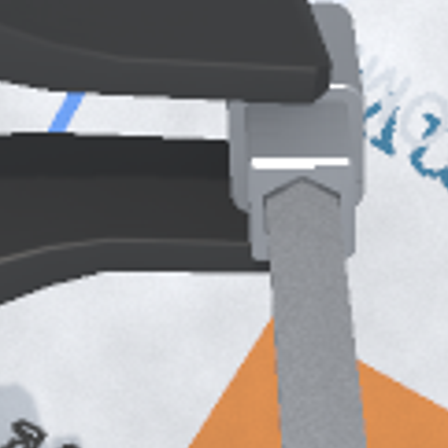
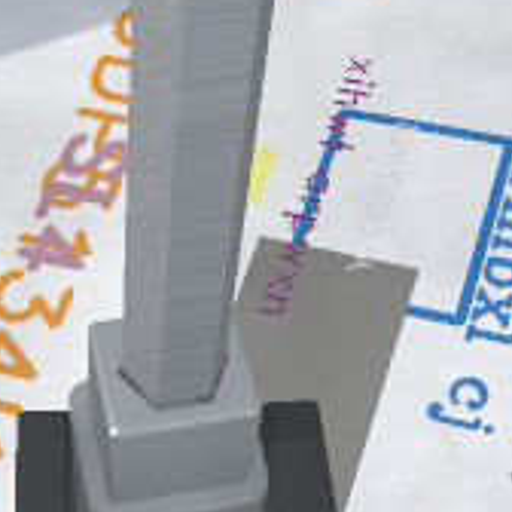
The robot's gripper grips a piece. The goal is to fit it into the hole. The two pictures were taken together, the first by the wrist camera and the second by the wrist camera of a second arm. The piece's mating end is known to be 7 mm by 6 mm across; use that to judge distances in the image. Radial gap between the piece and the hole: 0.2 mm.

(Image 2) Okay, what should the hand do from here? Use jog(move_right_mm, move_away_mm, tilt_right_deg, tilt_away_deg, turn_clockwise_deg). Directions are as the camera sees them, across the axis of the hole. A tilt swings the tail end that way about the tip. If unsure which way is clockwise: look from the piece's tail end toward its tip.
jog(0.0, 0.0, 0, 0, 0)
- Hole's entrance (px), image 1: (302, 213)
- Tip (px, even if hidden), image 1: (302, 214)
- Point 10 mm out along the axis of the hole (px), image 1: (308, 284)
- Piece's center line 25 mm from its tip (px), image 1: (319, 405)
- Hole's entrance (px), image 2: (173, 364)
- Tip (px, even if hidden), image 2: (173, 363)
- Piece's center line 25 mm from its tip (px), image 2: (196, 91)
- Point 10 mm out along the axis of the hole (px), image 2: (181, 272)
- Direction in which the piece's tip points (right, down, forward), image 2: [-0.06, 0.58, 0.81]
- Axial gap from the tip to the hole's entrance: 0 mm
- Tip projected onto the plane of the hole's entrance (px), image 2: (173, 364)
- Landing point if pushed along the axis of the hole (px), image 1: (302, 213)
